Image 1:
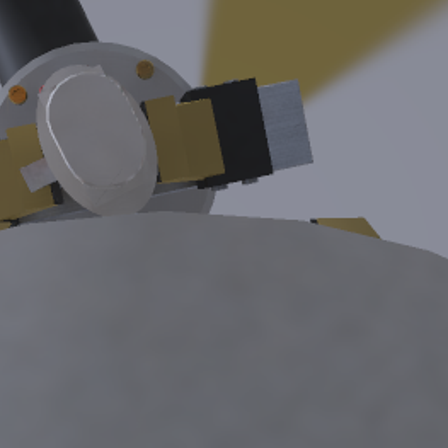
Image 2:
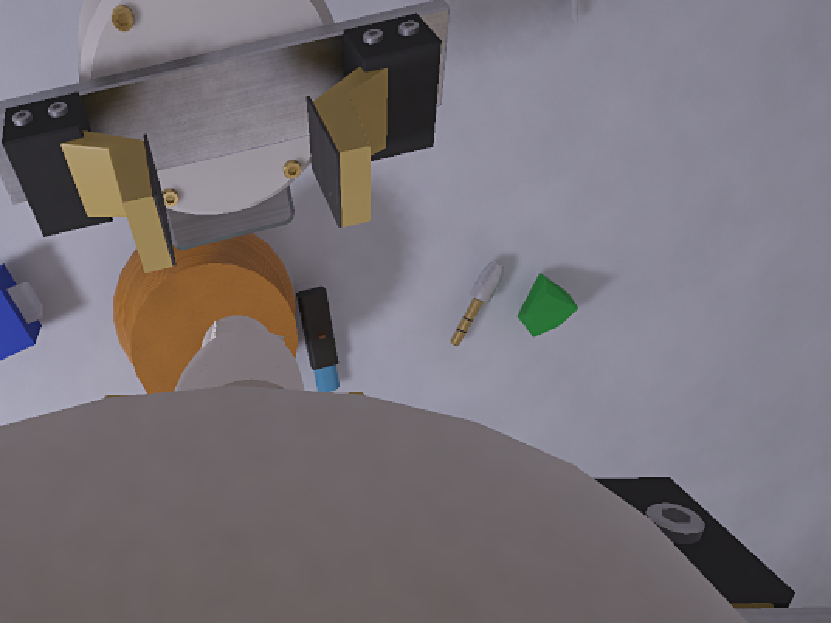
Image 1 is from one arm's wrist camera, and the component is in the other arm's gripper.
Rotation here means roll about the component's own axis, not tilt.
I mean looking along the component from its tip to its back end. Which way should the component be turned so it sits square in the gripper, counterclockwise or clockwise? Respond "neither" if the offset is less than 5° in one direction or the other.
Clockwise
